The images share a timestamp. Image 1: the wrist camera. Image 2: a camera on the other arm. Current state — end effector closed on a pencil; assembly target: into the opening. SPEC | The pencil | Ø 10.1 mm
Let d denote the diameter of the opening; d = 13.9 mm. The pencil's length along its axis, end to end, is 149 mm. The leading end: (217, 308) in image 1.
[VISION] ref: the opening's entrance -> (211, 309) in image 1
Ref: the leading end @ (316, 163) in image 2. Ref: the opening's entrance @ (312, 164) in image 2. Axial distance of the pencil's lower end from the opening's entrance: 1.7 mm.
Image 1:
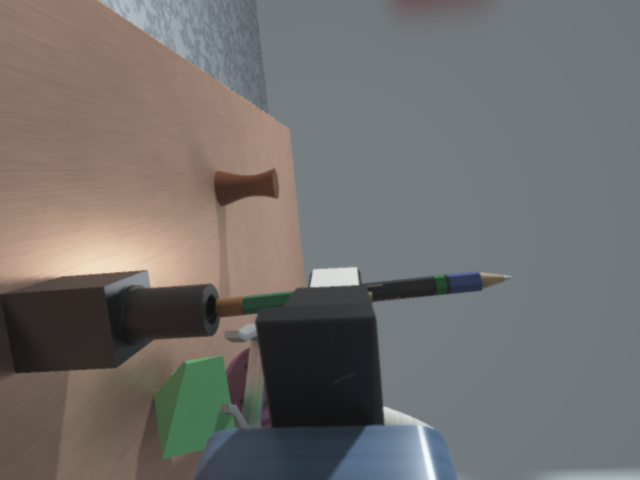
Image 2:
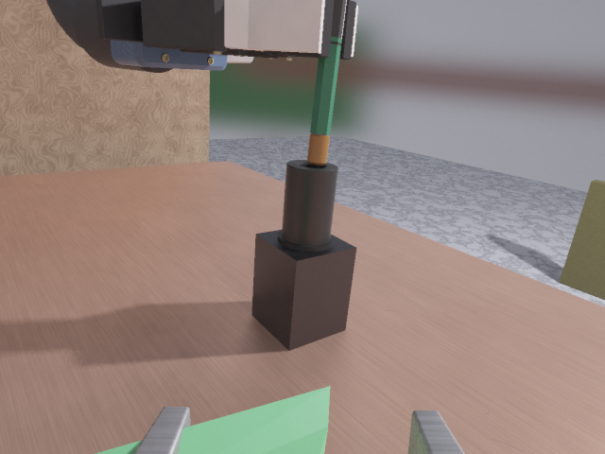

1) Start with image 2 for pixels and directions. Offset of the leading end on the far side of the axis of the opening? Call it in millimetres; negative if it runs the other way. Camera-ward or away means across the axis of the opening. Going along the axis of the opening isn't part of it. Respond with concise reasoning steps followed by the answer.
Image 2: leading end at (316, 163), opening at (312, 164)
Image 1: leading end at (217, 308), opening at (211, 309)
Let g be the gap along the axis, d the offset away from image 2's camera, and s the offset to the right in image 2
s ≈ 2.0 mm
In image 2 it looks 0.9 mm out along the axis: 0.98 g + 0.2 d = 0.9
In image 1 it looks 3.0 mm out along the axis: 0.93 g - 0.33 d + 0.14 s = 3.0
Solving: g = 1.7 mm, d = -3.6 mm
So: -3.6
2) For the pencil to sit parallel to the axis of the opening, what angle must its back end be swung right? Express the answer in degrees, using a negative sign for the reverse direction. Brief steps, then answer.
Leading end at (316, 163)
50 mm back along its center line: (328, 58)
If it were straight, that would be at (326, 58)
The difference has a component of 2.5 px right
At about 2.12 px/mm, that's 2.5 / 2.12 = 1.2 mm
Its back end leans asin(1.2 / 50) = 1° that way, so its leading end points left
So: -1
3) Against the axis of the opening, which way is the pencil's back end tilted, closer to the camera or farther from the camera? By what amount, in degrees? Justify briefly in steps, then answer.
If it were straight, the pencil would be seen about 79° from end-on
It's seen about 81° from end-on
Its back end leans 81 - 79 = 2° farther from the camera, so its leading end points closer to the camera
So: 2 degrees farther
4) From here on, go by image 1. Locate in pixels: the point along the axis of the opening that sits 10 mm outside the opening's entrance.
(230, 308)
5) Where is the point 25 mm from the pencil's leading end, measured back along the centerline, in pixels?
(263, 303)
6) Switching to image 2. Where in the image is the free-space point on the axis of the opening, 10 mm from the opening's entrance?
(314, 145)
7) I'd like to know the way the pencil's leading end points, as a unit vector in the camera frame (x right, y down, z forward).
[-0.11, 0.95, 0.30]
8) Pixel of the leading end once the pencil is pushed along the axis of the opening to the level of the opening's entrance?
(316, 166)
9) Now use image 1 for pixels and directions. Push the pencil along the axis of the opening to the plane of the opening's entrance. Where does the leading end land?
(214, 308)
